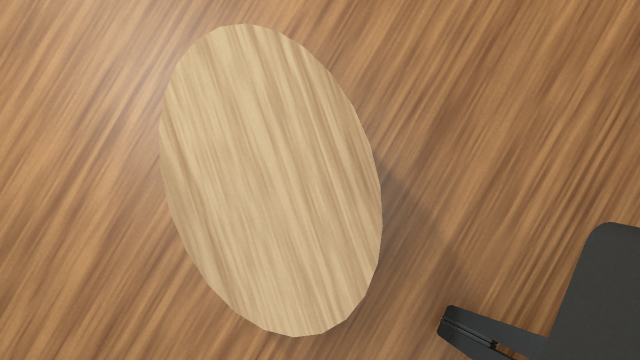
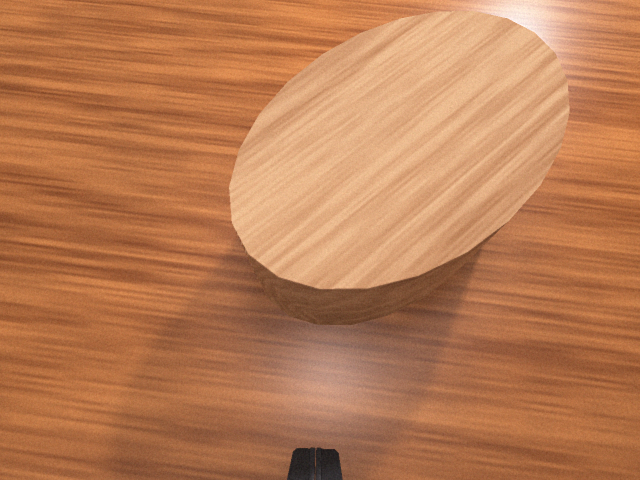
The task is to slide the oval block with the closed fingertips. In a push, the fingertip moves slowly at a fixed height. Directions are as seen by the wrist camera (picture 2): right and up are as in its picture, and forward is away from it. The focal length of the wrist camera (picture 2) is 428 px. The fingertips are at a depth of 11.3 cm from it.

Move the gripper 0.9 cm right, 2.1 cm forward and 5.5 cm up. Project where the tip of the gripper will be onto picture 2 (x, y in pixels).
(345, 245)

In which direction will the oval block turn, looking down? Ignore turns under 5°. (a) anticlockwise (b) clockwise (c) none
b
